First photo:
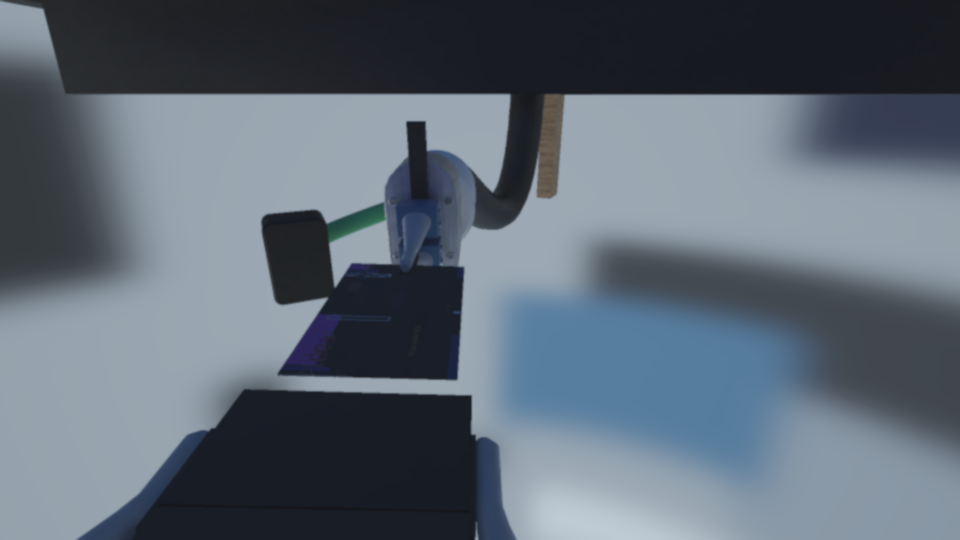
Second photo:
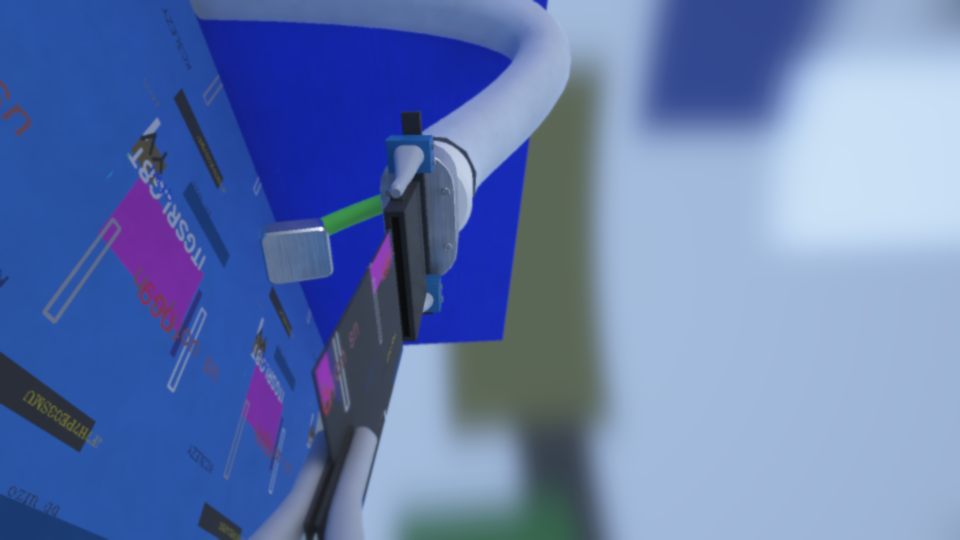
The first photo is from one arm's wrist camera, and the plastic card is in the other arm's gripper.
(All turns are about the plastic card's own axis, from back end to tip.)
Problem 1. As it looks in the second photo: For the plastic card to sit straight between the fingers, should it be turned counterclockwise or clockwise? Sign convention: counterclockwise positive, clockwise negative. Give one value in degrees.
-2.3
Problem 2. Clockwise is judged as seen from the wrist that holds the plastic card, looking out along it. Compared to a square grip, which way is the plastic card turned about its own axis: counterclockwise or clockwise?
counterclockwise
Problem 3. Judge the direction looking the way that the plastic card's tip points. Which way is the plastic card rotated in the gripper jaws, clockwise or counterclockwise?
counterclockwise
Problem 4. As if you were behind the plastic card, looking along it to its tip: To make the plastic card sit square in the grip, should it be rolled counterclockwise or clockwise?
clockwise
